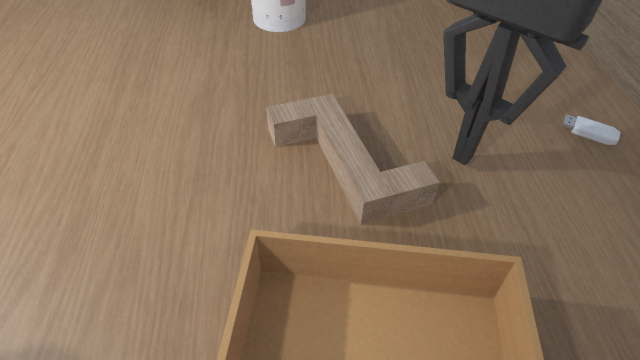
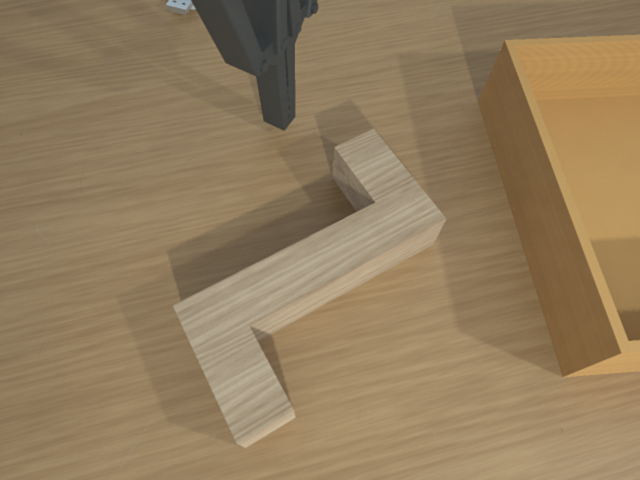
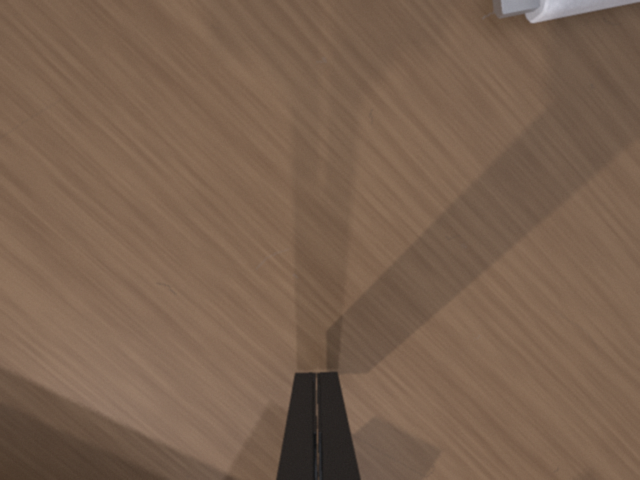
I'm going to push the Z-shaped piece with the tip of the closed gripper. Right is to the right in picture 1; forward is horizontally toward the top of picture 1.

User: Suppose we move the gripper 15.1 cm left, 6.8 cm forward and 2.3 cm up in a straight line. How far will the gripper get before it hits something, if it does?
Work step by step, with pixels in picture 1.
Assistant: Path of the gripper's tip: (462, 157) to (276, 79)
Height above the table: 0.7 cm to 3.0 cm
After 9.7 cm, a finger hits the Z-shaped piece at (340, 107).
Answer: About 9.7 cm
